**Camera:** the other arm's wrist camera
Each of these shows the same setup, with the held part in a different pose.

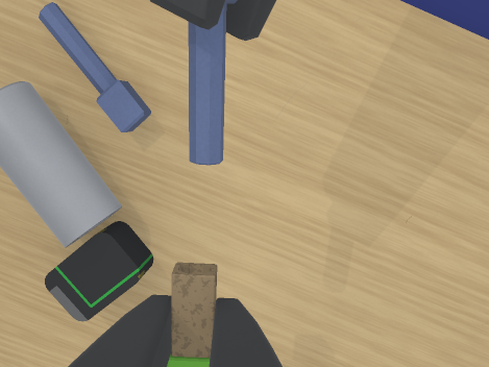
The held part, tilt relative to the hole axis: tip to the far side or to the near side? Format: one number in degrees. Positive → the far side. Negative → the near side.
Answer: 5
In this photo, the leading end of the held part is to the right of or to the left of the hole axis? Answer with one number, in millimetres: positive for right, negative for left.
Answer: 2
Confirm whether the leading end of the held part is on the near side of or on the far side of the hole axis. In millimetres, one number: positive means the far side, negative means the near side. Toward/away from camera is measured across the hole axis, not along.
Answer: -4
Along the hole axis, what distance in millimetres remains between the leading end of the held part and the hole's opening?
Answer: 30 mm

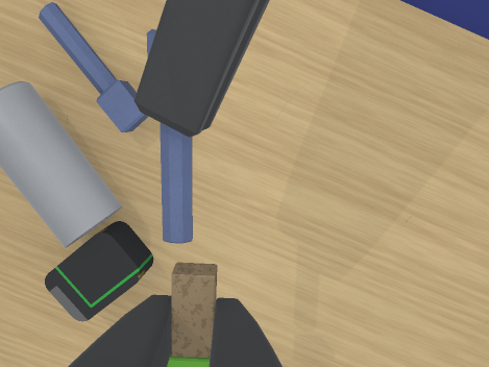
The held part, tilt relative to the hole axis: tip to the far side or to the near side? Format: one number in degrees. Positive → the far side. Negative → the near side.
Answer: -2
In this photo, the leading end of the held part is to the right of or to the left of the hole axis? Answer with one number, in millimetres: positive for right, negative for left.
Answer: -5
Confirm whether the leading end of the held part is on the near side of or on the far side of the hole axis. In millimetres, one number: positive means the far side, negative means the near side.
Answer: 1
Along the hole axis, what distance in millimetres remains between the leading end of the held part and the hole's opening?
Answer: 8 mm

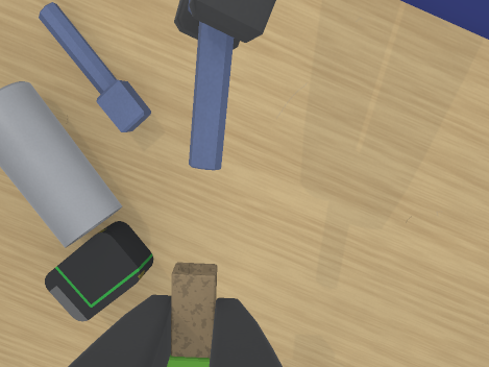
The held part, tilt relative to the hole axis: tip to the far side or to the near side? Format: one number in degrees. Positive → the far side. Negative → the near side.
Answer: 0
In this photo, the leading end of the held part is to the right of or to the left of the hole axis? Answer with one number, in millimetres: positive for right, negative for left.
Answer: 2
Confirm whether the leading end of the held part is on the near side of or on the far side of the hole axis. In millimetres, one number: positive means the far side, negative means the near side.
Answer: 0
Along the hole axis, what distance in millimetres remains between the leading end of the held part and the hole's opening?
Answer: 28 mm

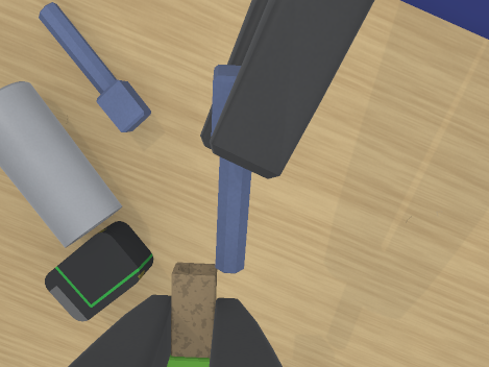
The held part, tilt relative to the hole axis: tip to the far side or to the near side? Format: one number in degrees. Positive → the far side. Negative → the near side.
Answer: 16
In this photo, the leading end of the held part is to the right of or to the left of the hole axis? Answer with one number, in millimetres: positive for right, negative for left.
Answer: 10
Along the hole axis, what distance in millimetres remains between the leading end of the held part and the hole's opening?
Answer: 1 mm

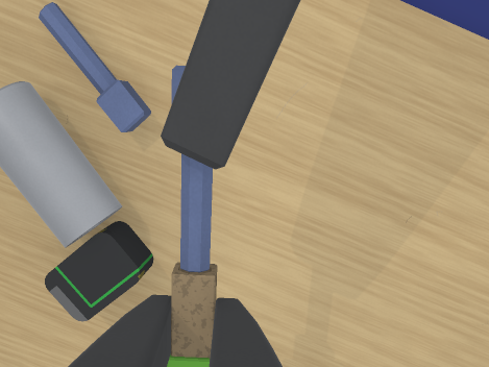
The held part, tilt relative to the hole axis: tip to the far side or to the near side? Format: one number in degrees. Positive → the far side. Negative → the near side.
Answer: 0
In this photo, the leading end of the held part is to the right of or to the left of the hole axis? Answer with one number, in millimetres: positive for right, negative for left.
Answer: 0
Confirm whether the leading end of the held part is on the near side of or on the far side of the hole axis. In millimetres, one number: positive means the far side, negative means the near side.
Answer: 0
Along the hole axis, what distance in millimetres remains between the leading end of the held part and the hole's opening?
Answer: 0 mm
